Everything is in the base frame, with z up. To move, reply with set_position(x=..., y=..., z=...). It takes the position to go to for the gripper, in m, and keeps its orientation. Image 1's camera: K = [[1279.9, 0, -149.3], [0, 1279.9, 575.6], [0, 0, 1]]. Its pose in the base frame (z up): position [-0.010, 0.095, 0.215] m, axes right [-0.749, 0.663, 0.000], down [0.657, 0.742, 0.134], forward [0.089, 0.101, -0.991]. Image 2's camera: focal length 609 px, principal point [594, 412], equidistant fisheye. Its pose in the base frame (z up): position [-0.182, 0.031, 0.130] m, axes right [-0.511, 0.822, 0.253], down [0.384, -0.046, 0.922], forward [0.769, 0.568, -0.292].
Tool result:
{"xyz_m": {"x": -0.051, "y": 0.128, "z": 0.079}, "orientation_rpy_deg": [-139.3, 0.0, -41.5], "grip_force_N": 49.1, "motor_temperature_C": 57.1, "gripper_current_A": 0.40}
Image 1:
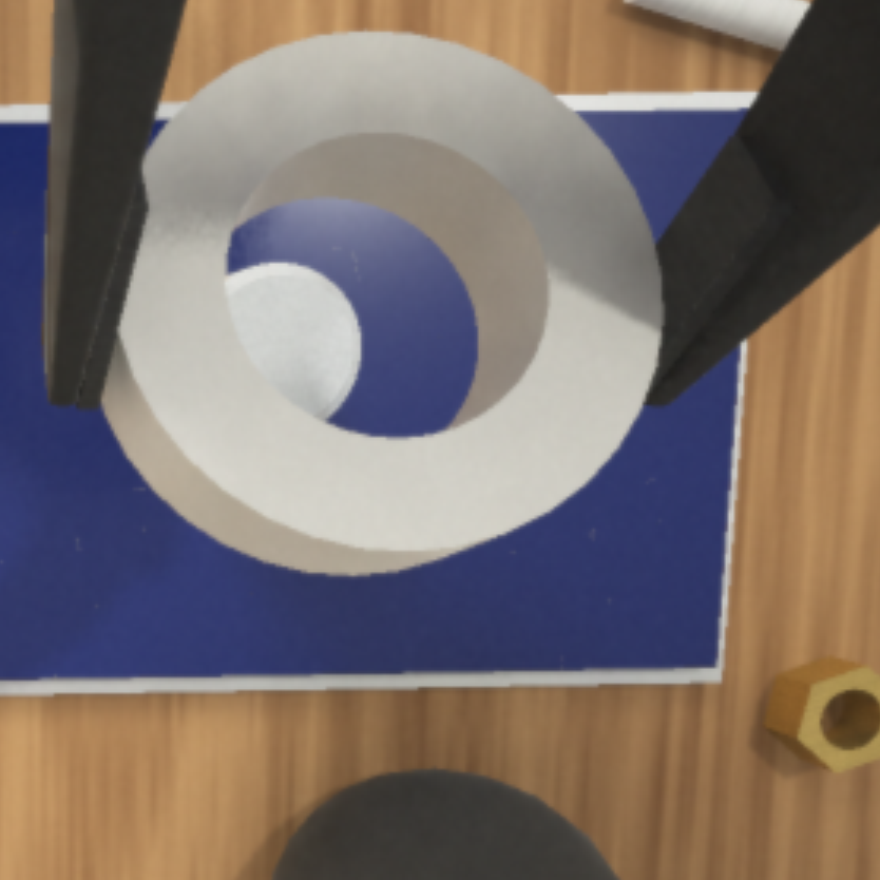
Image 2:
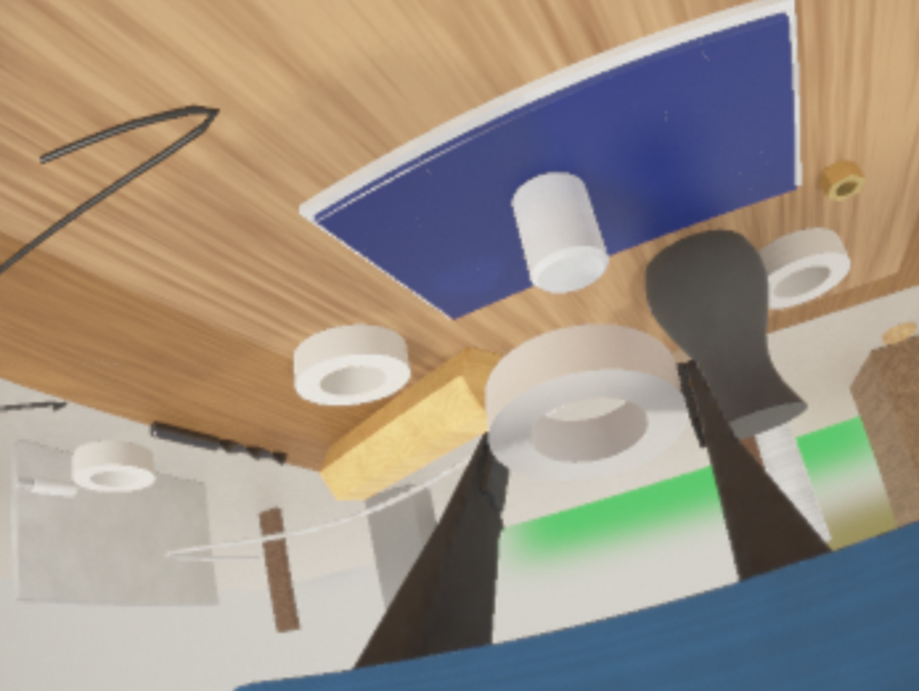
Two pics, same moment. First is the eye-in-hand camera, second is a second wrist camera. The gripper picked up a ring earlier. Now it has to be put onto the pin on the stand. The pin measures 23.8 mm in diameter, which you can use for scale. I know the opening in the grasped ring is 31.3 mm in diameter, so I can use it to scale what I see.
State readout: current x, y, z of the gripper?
{"x": -0.051, "y": 0.128, "z": 0.079}
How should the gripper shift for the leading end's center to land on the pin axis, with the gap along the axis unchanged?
set_position(x=-0.055, y=0.132, z=0.079)
